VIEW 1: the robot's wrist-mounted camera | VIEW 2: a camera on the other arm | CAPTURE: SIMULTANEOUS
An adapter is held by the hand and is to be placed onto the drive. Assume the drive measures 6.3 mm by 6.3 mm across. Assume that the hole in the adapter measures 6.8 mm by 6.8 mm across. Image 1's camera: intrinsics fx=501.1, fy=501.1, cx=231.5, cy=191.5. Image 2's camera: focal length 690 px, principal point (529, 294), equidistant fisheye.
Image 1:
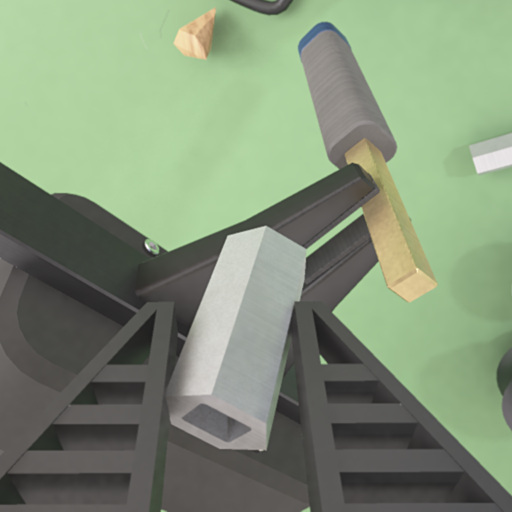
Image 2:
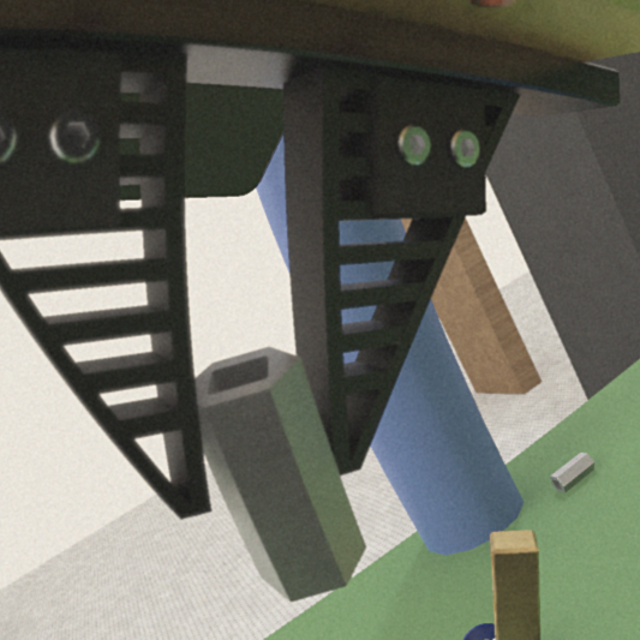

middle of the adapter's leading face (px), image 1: (266, 256)
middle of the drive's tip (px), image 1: (413, 287)
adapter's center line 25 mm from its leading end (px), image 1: (220, 409)
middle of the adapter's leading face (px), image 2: (314, 565)
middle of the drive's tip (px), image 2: (513, 539)
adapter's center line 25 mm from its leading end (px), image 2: (243, 389)
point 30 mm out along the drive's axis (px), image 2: (506, 322)
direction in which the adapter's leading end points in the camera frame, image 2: [0.16, 0.92, 0.34]
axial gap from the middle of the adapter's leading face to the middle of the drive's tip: 2 mm
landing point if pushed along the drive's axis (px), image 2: (316, 578)
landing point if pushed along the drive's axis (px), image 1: (266, 247)
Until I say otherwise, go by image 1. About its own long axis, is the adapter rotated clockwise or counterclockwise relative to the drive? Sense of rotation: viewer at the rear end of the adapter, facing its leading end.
counterclockwise
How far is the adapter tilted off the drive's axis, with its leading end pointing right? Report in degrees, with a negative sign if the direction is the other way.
16
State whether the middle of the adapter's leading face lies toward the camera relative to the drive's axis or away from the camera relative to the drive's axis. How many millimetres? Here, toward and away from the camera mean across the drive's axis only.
toward, 16 mm
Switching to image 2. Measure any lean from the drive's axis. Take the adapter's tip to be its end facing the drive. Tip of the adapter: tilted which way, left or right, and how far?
11° to the right
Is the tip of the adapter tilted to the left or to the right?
The tip is tilted to the right.
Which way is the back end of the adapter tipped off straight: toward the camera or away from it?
The back end is tipped toward the camera.
